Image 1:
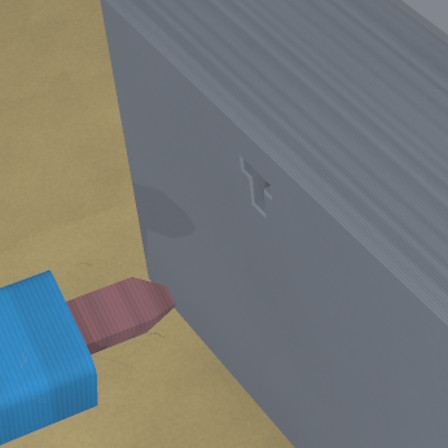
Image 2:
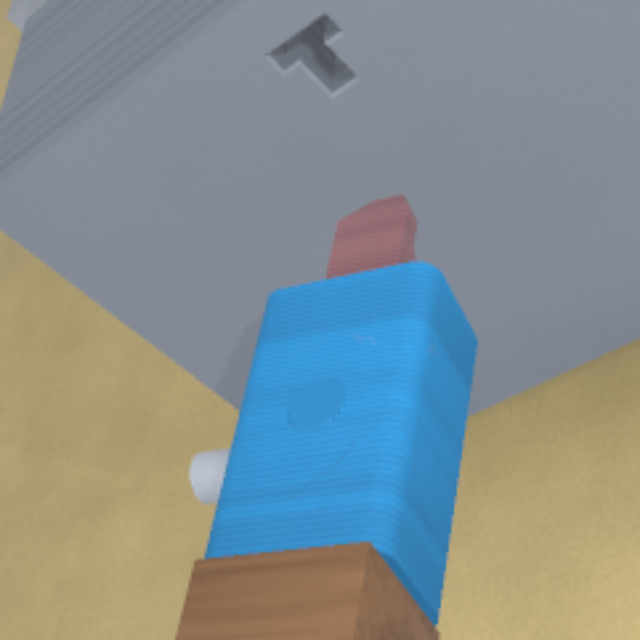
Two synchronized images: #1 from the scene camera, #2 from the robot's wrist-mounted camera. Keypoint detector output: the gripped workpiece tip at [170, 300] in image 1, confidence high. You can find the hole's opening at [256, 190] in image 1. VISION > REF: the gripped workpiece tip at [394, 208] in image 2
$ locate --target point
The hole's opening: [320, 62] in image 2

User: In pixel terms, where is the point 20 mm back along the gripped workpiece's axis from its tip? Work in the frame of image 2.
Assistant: [362, 375]
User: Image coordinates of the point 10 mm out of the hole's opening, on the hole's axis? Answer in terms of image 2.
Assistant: [314, 129]
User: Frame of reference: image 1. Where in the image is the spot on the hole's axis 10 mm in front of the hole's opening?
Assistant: [196, 221]
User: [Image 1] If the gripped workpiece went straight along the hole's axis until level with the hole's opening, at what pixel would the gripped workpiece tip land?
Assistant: [277, 244]
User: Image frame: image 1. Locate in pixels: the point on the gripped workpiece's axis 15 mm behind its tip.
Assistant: [66, 340]
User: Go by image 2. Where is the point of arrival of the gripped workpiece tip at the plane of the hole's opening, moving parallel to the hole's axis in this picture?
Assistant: [399, 87]
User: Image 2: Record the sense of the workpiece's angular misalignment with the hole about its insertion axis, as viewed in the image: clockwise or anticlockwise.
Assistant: clockwise
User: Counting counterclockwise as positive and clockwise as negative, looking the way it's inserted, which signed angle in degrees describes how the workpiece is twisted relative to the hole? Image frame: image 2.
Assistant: -15°
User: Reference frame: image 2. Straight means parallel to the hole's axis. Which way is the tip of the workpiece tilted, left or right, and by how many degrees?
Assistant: Right, 6 degrees
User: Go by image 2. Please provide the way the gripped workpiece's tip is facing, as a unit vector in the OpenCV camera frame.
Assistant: [0.17, -0.86, 0.48]
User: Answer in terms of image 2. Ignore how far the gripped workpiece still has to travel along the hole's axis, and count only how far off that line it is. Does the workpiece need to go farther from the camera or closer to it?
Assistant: Closer to the camera, by 2 mm.
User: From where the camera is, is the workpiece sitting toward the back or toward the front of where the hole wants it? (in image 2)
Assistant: back
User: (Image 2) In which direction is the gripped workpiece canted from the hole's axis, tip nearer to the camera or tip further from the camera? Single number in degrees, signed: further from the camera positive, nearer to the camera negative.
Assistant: -3
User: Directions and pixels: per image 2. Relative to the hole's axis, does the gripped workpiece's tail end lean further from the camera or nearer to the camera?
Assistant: Further
